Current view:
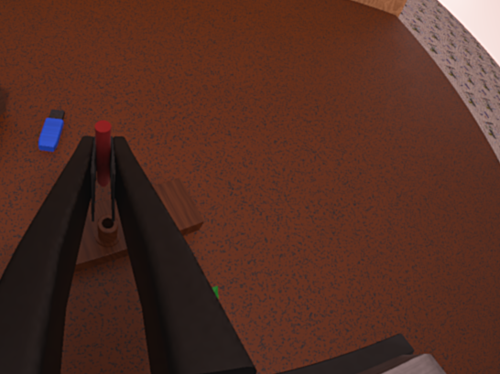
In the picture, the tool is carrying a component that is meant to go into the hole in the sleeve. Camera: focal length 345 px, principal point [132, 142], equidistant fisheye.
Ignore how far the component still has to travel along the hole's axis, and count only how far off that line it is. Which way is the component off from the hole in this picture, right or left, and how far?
Left, 3 mm
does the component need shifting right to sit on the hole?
yes
